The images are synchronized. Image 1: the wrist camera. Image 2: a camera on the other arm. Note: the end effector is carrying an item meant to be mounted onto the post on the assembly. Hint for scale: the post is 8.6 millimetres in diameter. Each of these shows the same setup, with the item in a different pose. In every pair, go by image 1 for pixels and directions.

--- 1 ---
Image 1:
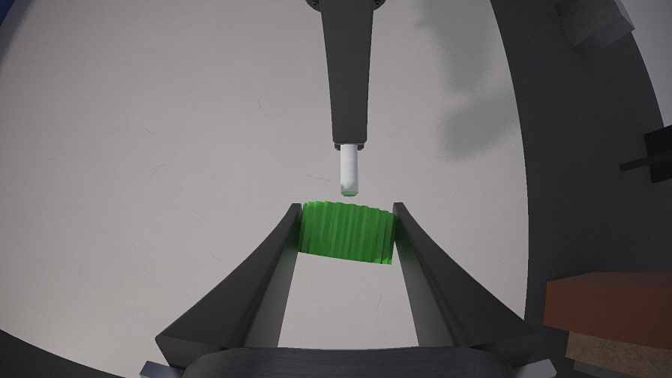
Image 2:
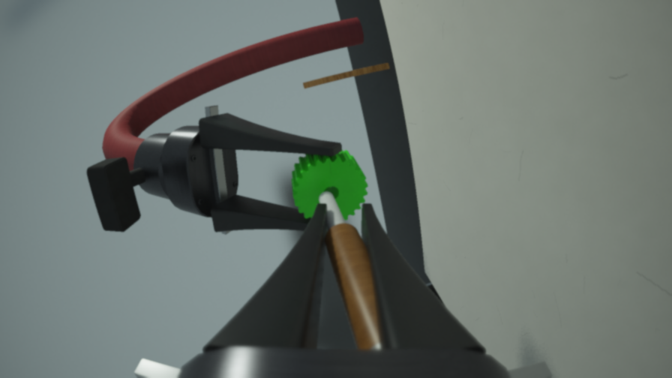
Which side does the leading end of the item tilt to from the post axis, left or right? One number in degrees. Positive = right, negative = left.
8
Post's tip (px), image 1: (349, 195)

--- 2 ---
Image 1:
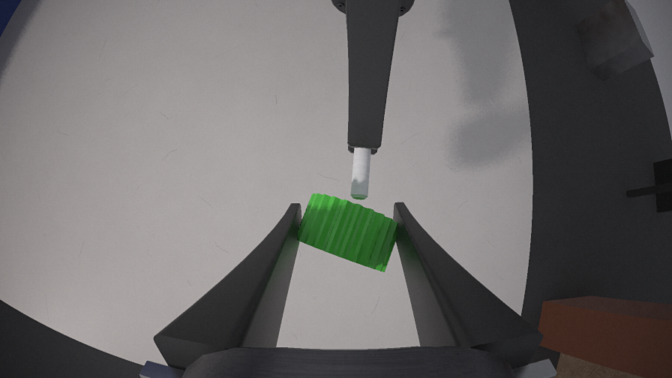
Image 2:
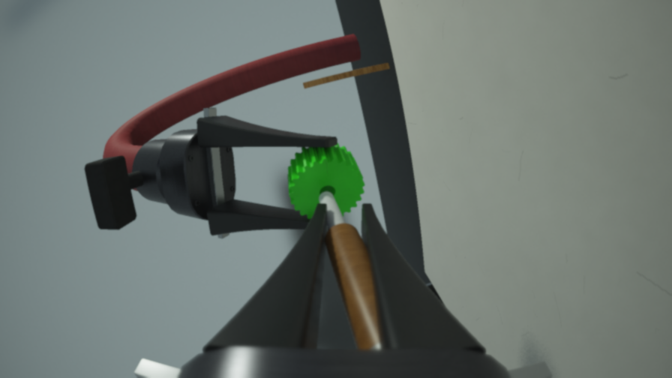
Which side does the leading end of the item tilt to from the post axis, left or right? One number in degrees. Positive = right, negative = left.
15
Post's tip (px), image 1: (358, 198)

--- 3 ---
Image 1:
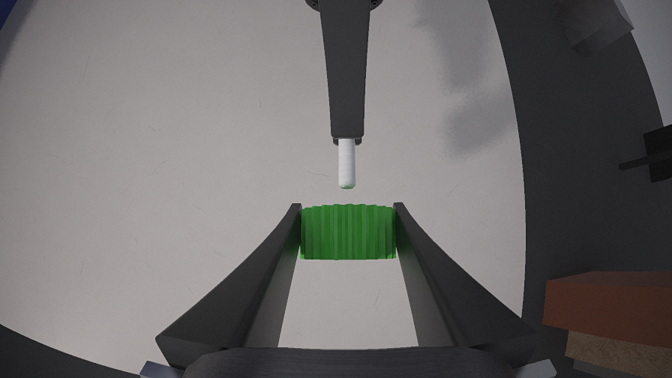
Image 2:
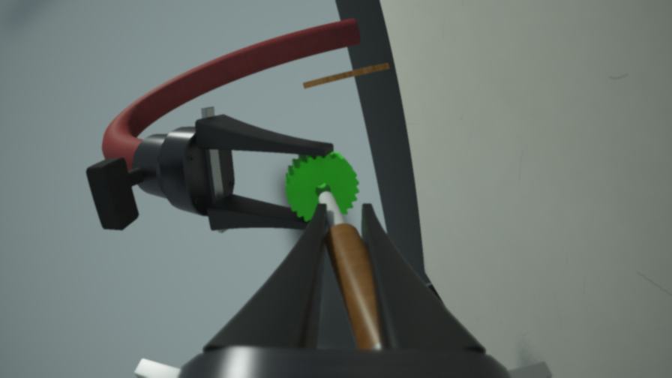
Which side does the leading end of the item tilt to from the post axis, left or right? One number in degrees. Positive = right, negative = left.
0
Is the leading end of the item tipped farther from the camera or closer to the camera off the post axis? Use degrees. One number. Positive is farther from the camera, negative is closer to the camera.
0
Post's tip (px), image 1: (347, 187)
